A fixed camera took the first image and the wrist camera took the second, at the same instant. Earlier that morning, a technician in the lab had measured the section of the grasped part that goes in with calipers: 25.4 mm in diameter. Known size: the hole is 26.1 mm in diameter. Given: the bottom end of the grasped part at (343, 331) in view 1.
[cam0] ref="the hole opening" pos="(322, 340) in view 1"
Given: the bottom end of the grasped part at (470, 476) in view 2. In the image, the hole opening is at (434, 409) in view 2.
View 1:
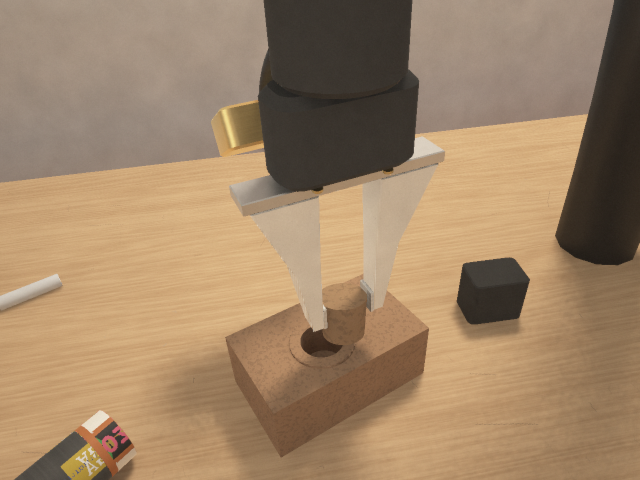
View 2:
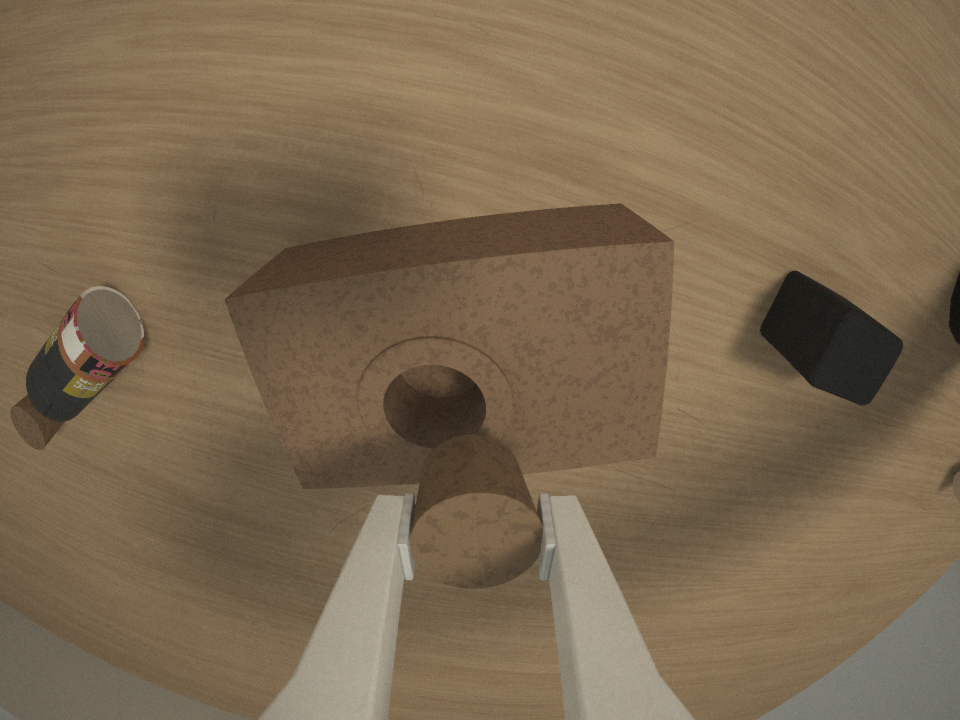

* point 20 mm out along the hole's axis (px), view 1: (320, 316)
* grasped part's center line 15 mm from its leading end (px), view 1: (342, 309)
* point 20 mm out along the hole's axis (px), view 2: (427, 463)
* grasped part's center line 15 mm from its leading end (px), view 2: (474, 516)
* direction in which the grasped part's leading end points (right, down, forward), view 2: [-0.07, -0.36, 0.93]
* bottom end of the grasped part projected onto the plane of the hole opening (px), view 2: (471, 442)
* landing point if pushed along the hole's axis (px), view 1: (343, 347)
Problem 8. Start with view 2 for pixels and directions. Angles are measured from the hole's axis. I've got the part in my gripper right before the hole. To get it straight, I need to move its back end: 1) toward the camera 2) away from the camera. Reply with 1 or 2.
2
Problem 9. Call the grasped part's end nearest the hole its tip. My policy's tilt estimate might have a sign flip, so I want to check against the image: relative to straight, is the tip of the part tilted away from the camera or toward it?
The tip is tilted away from the camera.
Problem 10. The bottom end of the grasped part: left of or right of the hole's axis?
right
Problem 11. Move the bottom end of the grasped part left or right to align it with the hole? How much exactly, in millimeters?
10.0 mm left
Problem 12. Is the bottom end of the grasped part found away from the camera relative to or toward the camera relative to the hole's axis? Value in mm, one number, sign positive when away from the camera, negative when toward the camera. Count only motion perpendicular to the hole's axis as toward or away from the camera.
9.9
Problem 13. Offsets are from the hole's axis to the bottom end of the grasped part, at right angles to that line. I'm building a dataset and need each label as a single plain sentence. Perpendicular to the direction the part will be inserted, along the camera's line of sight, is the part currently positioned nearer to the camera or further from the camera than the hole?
It is positioned further from the camera.
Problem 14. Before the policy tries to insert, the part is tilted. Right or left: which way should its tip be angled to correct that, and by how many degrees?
Right, 3 degrees
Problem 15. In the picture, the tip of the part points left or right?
left
